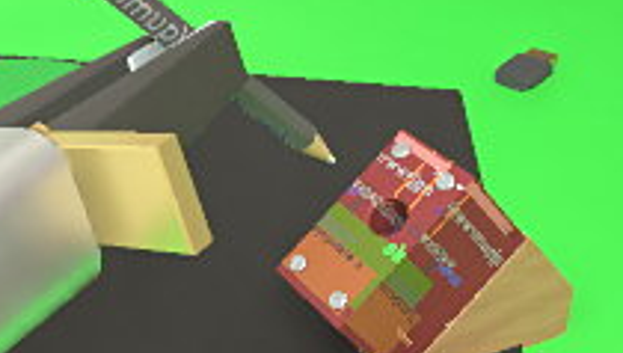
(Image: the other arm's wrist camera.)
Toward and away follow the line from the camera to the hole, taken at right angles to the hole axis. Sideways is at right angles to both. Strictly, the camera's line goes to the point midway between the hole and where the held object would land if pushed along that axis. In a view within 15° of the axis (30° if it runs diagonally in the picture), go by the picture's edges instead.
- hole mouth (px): (386, 215)
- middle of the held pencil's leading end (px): (334, 161)
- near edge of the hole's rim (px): (398, 228)
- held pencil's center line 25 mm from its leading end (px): (278, 117)
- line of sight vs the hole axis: 41°
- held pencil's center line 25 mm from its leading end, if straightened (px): (284, 109)
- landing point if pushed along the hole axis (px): (386, 216)
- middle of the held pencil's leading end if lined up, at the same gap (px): (334, 161)
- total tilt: 5°
